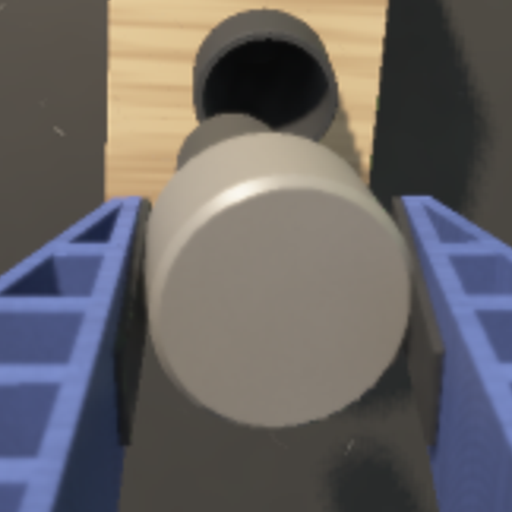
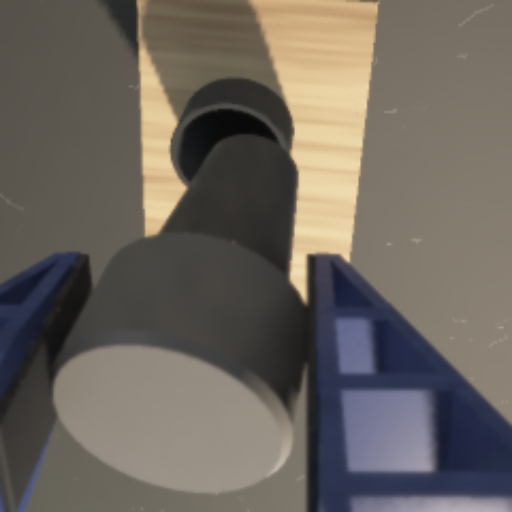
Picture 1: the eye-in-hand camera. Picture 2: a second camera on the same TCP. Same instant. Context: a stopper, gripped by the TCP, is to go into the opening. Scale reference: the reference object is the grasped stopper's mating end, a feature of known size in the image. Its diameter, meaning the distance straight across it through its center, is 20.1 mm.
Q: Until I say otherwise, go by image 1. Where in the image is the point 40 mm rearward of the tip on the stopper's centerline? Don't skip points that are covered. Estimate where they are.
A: [281, 295]
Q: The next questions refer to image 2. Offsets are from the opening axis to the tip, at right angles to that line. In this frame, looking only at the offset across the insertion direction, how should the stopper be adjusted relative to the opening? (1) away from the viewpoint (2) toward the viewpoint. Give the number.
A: 1
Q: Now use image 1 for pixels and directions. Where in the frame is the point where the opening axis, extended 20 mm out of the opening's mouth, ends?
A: [276, 156]
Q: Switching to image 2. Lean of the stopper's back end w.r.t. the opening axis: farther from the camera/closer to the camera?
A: farther
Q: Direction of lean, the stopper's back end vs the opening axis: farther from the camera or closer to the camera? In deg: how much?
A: farther, 8.4°
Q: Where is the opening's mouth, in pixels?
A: [229, 156]
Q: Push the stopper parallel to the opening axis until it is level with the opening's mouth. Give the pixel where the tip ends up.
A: [261, 134]
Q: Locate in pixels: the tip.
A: [252, 172]
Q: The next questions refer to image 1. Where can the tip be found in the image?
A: [230, 165]
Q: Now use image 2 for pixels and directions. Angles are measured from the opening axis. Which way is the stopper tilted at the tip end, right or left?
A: Right
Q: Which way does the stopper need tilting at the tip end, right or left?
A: Left
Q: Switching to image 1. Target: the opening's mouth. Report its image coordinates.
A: [266, 99]
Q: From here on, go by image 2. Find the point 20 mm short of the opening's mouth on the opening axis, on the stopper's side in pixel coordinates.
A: [209, 221]
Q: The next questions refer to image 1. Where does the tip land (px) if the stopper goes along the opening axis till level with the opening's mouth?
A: [227, 128]
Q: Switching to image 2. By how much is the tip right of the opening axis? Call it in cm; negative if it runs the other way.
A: 0.48
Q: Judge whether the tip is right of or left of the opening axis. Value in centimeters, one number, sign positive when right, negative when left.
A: 0.48
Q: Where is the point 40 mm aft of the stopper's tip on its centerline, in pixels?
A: [174, 399]
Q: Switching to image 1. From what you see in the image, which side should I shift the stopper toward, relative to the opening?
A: The right
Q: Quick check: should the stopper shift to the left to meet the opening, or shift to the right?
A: It should shift to the right.
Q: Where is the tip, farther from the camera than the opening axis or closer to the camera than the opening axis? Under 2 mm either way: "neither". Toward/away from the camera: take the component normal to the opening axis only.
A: farther
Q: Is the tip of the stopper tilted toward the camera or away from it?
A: away
